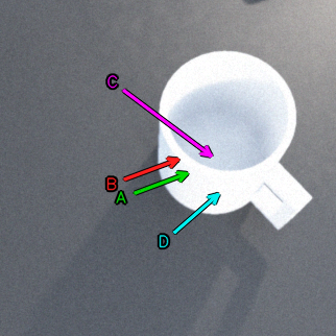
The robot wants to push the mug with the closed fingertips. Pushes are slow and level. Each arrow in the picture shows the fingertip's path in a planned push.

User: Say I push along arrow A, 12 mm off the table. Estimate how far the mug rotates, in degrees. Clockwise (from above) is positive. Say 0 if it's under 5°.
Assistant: 0
